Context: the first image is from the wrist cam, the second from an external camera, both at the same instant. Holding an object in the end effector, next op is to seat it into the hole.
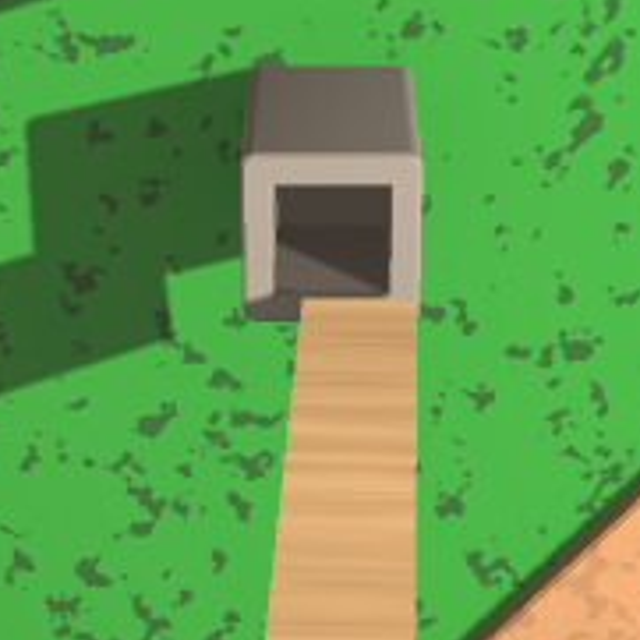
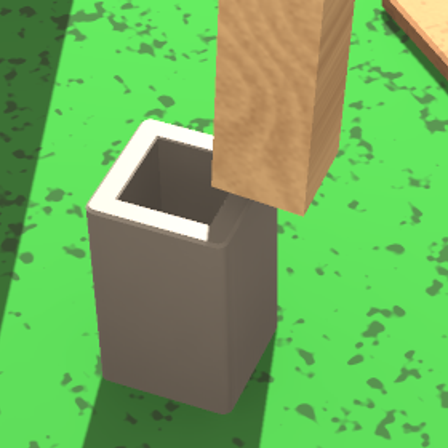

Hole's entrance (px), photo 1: (331, 240)
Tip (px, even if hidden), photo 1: (360, 345)
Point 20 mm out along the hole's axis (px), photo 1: (331, 321)
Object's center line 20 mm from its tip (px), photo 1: (354, 447)
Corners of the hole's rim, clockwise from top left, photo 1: (271, 185), (390, 185), (388, 294), (273, 294)
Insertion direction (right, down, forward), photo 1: [0.00, -0.45, 0.89]
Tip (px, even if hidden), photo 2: (275, 173)
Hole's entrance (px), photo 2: (183, 179)
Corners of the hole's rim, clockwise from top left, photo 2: (157, 136), (247, 161), (209, 224), (117, 198)
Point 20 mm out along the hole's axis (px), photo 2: (176, 47)
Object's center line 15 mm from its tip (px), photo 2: (282, 81)
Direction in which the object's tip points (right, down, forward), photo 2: [-0.08, 0.61, 0.79]
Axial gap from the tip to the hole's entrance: 2.1 mm
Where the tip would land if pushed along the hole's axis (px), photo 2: (275, 186)
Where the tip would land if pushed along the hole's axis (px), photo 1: (359, 337)
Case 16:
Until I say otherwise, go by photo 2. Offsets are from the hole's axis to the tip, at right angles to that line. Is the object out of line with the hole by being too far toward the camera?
Yes
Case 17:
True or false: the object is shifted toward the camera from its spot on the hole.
True
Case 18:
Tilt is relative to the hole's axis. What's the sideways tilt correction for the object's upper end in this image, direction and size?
Left, 3°
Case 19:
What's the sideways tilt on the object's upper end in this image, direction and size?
Right, 3°
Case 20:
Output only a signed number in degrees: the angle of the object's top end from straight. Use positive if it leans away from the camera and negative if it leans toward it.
-4
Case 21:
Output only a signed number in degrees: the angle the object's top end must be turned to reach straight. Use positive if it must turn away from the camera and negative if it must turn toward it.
4
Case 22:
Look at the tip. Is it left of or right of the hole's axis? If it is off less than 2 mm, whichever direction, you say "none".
Right
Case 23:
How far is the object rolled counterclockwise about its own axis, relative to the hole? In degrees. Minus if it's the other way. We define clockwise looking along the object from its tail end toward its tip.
0
